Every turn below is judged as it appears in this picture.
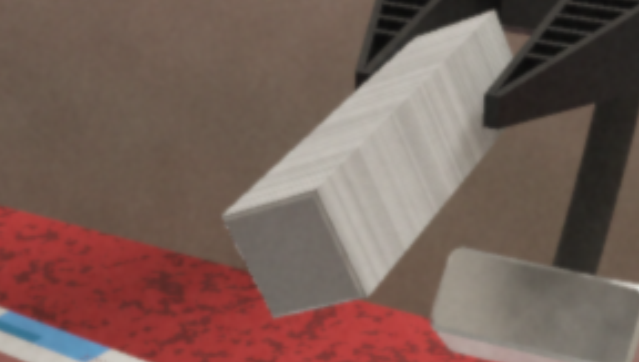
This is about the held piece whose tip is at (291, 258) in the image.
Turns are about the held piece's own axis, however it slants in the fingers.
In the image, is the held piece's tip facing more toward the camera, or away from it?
toward
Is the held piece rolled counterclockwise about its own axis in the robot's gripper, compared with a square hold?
yes
